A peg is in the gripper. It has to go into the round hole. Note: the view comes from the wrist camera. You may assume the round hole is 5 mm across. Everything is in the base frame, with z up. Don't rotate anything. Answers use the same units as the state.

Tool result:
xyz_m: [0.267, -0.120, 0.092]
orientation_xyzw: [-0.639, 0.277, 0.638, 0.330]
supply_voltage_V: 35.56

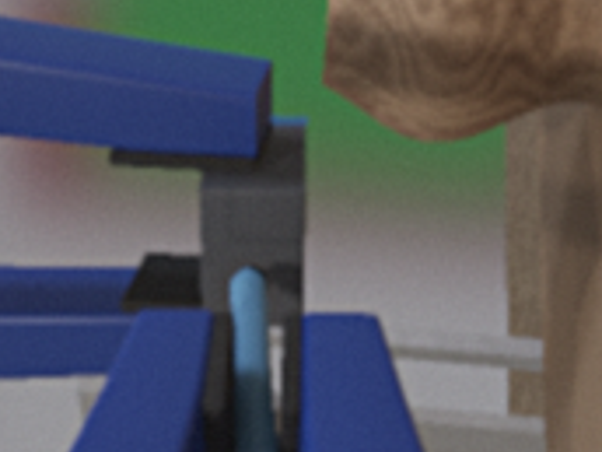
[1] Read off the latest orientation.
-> [-0.639, 0.277, 0.638, 0.330]
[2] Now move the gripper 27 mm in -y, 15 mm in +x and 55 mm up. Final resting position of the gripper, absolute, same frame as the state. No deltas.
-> [0.282, -0.147, 0.147]
